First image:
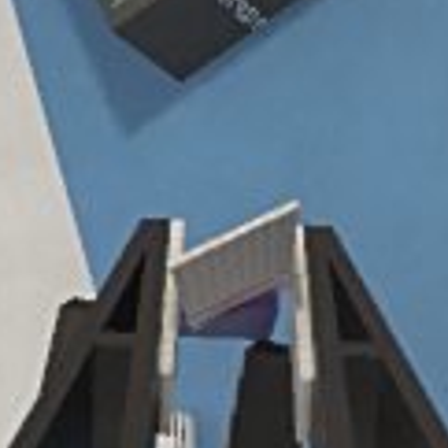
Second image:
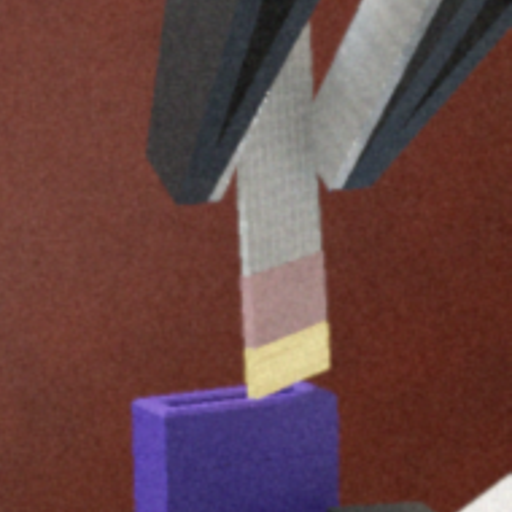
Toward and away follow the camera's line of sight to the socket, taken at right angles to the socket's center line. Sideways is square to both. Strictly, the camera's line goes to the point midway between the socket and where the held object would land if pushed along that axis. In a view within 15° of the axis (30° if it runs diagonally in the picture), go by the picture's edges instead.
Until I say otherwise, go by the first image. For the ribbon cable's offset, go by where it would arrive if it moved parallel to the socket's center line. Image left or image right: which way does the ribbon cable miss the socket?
Image right
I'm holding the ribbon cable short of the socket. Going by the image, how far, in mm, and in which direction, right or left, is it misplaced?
3.7 mm, right
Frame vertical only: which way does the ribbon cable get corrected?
Toward the top
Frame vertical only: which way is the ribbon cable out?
Toward the bottom
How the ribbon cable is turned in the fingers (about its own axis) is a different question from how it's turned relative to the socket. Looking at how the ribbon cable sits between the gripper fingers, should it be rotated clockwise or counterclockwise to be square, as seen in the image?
Clockwise
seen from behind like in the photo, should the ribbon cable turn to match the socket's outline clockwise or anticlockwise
clockwise
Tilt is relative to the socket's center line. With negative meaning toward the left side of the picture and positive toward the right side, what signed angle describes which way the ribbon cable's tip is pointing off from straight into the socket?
+2.3°
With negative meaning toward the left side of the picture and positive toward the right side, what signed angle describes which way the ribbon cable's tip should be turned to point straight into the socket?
-2.3°
